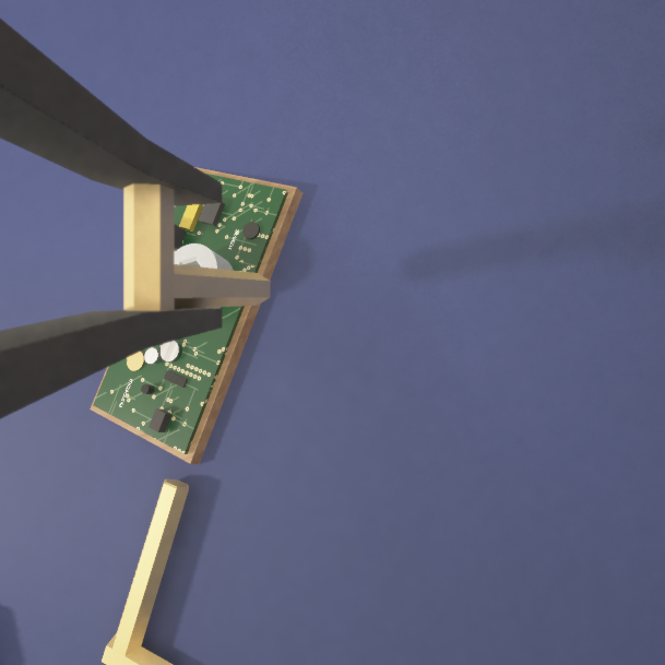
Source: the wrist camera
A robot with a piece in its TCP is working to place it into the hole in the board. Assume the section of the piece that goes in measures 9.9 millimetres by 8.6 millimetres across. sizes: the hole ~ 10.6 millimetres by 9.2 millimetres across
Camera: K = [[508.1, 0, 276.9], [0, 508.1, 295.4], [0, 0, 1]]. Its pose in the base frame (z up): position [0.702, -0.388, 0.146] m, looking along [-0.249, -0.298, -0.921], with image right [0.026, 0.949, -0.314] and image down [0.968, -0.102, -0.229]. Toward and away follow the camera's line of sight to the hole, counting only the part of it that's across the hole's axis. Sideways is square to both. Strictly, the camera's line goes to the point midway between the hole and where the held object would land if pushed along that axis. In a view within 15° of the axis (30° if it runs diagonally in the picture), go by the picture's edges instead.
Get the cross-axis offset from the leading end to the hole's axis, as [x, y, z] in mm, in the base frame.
[-11.4, -29.5, -2.9]
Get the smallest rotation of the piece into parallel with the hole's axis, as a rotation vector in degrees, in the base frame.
[1, -15, -1]
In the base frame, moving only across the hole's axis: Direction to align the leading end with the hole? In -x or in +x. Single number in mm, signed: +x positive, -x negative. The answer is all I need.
-11.4
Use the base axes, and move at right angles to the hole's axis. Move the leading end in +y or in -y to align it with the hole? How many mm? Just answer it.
-y, 29.5 mm
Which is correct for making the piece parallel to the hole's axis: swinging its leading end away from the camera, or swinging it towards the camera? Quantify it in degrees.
Towards, 9 deg
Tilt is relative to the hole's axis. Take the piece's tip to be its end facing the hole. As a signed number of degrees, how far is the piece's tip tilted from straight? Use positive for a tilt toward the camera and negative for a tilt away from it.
-9°
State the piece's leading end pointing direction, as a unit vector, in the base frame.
[-0.22, 0.06, -0.97]
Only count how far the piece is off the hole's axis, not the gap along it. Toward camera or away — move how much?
31.1 mm away from the camera.
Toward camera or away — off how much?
31.1 mm toward the camera.
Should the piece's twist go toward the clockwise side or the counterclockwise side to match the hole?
clockwise
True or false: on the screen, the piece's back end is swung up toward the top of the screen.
False
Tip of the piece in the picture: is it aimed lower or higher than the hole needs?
higher
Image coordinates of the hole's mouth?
(189, 273)
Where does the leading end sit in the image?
(258, 289)
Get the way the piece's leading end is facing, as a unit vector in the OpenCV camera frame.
[0.36, 0.00, 0.93]
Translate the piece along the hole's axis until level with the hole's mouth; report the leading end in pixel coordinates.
(267, 295)
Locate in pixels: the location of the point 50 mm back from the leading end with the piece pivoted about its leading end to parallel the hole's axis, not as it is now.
(160, 228)
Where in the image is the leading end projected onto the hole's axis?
(177, 267)
